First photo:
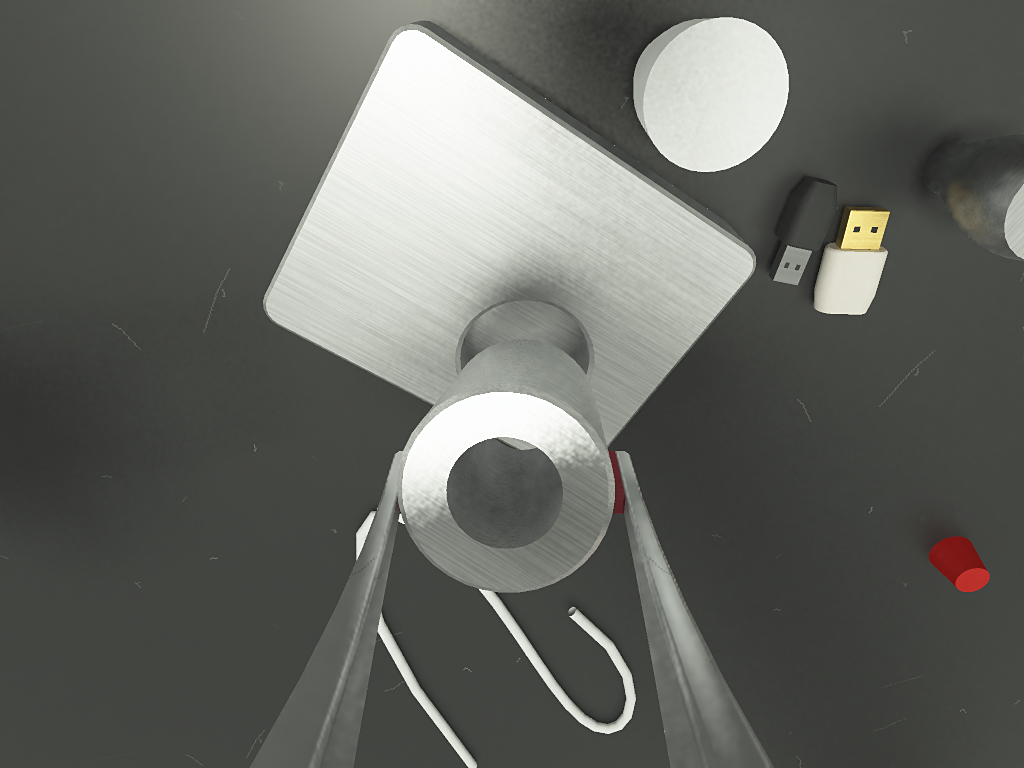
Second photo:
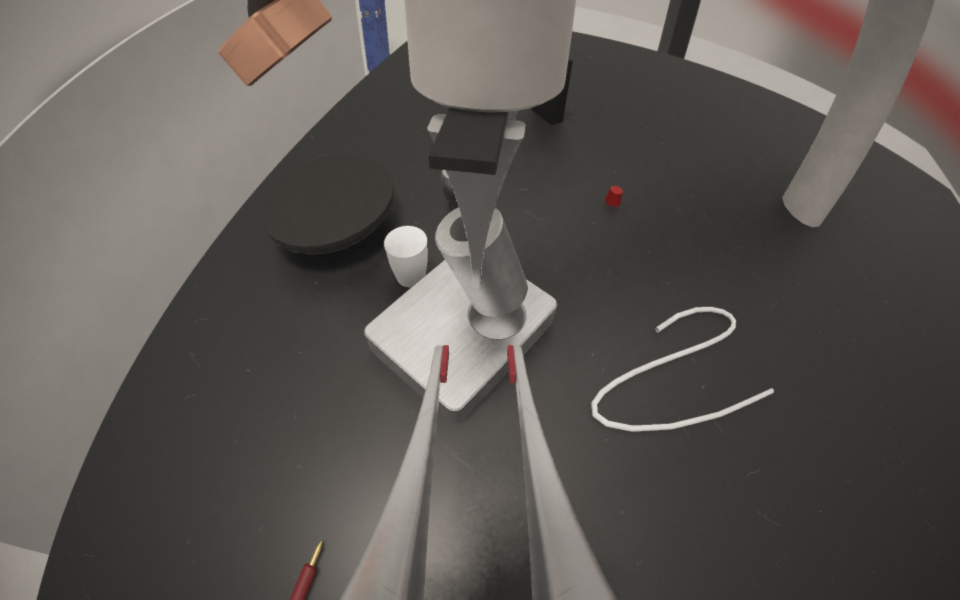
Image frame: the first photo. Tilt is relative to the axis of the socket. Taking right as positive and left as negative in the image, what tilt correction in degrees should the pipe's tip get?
-3°
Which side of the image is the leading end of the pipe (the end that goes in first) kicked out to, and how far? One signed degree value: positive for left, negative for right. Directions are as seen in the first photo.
-3°
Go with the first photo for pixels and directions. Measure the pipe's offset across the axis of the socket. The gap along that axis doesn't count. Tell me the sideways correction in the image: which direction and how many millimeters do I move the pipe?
Right, 1 mm
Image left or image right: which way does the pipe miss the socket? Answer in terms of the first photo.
Image left
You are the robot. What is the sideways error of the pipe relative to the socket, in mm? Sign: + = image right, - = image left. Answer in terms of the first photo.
-1 mm
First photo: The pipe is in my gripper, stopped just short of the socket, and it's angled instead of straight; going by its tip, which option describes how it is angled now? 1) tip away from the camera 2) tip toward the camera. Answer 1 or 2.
1
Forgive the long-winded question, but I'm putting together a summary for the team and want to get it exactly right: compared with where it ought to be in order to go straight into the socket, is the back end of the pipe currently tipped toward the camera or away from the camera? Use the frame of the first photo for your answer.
Toward
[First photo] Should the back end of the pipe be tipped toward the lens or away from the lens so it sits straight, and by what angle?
Away from the lens, 19°
